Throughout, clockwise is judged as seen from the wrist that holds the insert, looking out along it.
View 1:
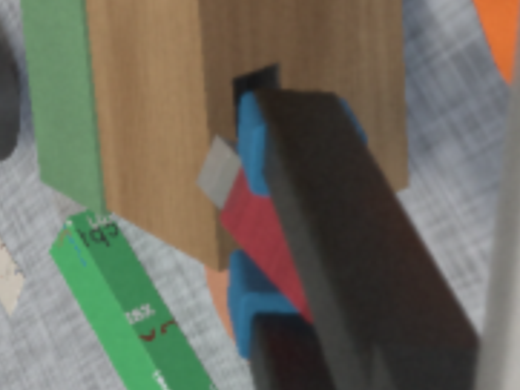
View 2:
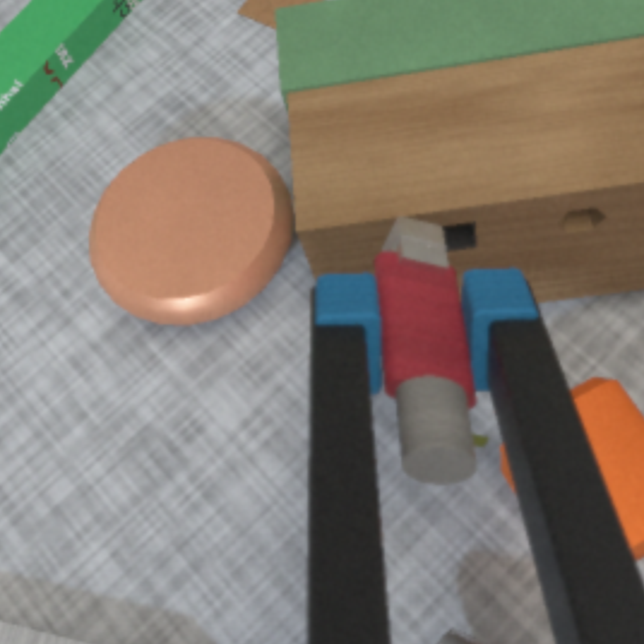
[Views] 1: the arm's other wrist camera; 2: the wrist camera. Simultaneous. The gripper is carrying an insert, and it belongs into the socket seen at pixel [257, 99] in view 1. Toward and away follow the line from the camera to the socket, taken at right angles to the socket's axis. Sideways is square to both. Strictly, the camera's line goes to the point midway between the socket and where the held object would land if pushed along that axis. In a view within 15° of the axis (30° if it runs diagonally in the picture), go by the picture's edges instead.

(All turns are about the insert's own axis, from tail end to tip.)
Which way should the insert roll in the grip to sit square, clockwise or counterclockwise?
counterclockwise

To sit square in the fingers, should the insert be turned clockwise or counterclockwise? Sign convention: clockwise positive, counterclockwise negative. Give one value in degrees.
-21
